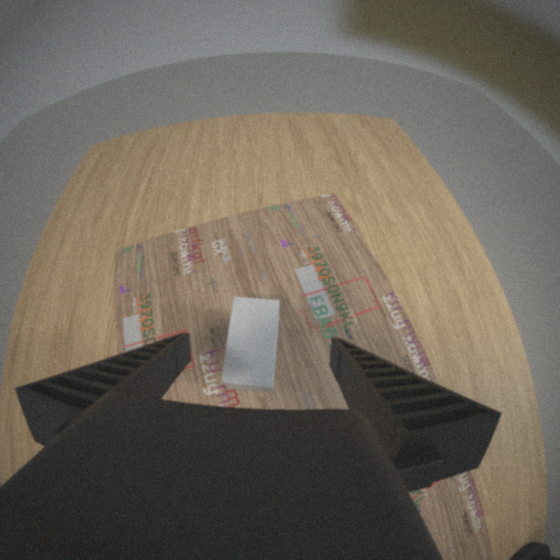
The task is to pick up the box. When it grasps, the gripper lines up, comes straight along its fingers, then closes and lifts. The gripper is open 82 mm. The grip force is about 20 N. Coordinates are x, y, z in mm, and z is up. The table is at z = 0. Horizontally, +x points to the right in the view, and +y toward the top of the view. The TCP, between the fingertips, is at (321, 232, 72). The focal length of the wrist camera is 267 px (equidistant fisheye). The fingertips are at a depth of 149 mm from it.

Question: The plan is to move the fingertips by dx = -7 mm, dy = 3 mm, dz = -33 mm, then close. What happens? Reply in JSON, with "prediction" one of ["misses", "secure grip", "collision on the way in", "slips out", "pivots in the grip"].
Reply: {"prediction": "secure grip"}
